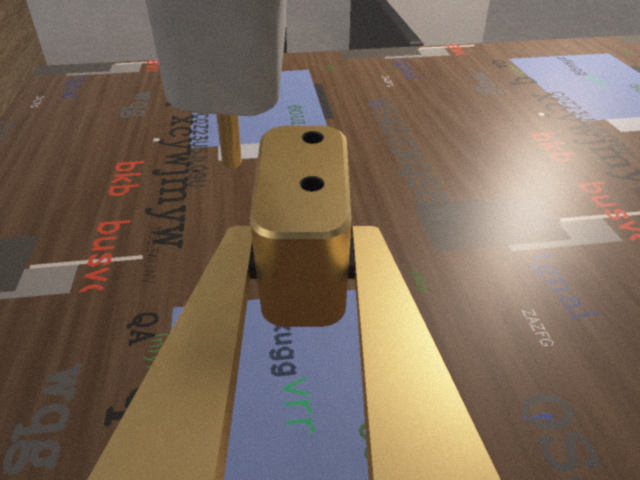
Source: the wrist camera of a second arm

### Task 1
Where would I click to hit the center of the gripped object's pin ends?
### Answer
[236, 133]

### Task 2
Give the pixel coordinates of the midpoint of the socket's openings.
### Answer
[312, 159]

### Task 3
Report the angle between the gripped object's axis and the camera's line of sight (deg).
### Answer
47.9 degrees

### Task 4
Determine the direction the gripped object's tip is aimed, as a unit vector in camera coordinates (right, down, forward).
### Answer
[-0.06, 0.58, 0.81]

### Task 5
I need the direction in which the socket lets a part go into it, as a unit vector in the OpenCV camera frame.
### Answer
[0.00, 0.70, 0.72]

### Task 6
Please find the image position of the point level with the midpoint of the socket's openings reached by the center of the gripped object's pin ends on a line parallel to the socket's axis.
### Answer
[240, 166]

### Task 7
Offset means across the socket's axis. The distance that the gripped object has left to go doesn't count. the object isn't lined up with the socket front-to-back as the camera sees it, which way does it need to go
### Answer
back, away from the camera

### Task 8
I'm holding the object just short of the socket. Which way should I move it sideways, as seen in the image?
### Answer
Right.

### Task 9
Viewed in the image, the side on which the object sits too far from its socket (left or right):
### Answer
Left

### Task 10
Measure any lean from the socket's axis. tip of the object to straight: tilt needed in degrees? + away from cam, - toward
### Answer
-8.8°

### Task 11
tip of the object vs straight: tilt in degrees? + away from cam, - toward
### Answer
+8.8°

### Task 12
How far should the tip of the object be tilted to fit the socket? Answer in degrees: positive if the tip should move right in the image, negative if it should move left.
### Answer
+2.6°

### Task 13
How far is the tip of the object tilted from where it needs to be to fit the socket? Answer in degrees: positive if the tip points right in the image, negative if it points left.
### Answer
-2.6°

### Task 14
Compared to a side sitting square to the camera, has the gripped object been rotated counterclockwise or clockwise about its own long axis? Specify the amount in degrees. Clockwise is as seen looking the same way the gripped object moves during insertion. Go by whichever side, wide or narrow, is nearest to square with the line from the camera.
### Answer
clockwise, 9.3 degrees
